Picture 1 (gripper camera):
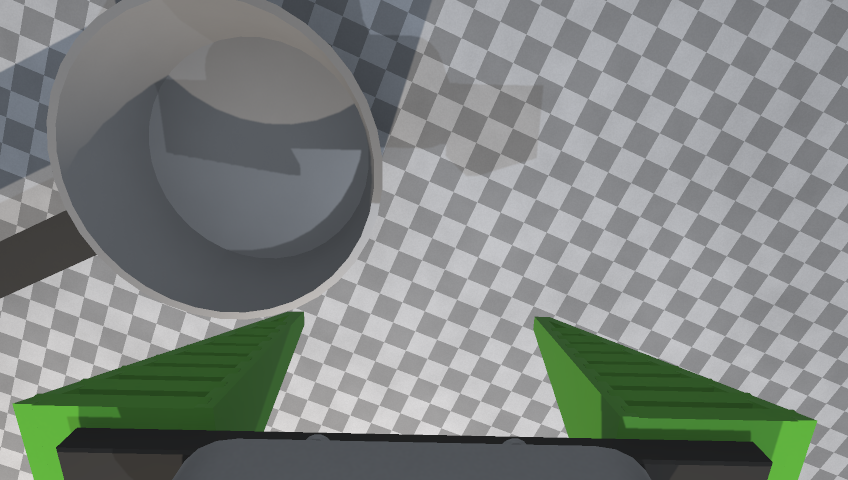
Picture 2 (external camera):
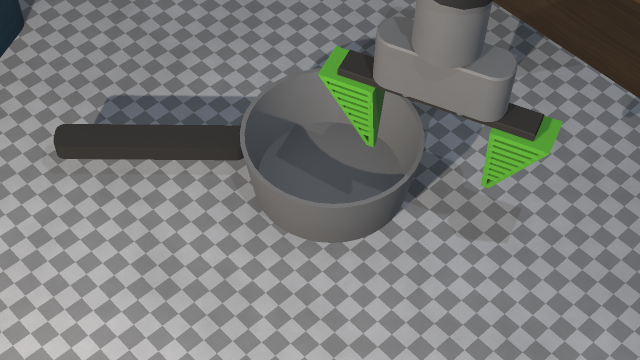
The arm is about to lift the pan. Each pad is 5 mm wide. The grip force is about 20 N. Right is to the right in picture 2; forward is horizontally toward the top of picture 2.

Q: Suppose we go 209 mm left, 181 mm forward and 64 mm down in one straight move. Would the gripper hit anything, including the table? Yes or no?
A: No
